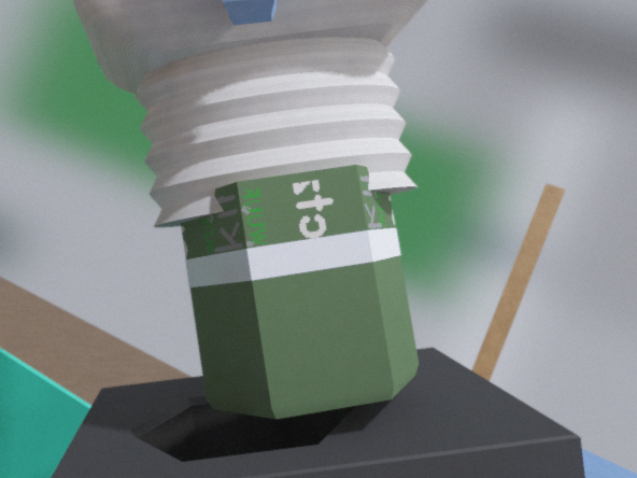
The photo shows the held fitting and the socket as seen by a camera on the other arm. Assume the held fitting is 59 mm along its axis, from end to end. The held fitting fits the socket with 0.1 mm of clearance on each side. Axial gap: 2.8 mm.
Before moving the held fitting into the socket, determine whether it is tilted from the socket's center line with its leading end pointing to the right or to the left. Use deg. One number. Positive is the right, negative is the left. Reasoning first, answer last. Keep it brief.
Leading end at (315, 391)
30 mm back along its center line: (280, 171)
If it were straight, that would be at (289, 168)
The difference has a component of 9.1 px to the left
At about 7.42 px/mm, that's 9.1 / 7.42 = 1.2 mm
Its rear end leans asin(1.2 / 30) = 2° that way, so its leading end points to the right
=> 2

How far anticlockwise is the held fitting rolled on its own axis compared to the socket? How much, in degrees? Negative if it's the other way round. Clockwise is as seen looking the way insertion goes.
2

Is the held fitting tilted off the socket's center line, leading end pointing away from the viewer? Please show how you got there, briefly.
If it were straight, the held fitting would be seen about 75° from end-on
It's seen about 79° from end-on
Its rear end leans 79 - 75 = 4° away from the viewer, so its leading end points toward the viewer
=> No

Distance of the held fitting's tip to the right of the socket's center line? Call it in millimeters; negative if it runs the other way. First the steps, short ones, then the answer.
Leading end at (315, 391), socket at (243, 418)
Gap along the axis ≈ 2.8 mm
Pushed straight in, it lands at (317, 412)
Its miss has a component of 74.2 px to the right
Scale that way ≈ 7.45 px/mm
Offset = 74.2 / 7.45 = 10.0 mm
=> 10.0
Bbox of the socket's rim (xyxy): [141, 388, 346, 456]
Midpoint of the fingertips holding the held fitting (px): (257, 44)
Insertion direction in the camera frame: [0.11, 0.99, 0.00]
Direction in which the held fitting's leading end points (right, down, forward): [0.15, 0.98, -0.09]
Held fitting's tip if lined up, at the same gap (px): (241, 397)
